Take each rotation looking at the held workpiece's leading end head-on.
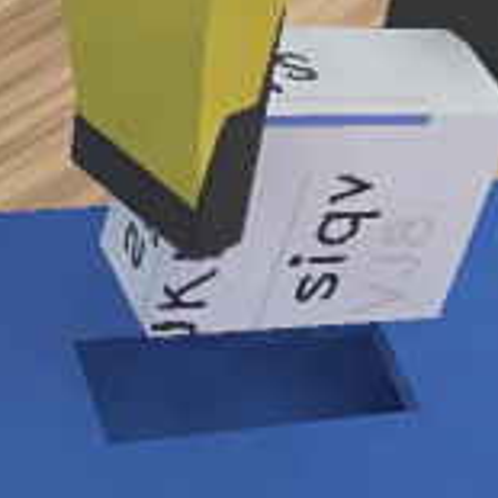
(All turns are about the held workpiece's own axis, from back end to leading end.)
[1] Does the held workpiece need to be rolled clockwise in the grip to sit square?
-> Yes
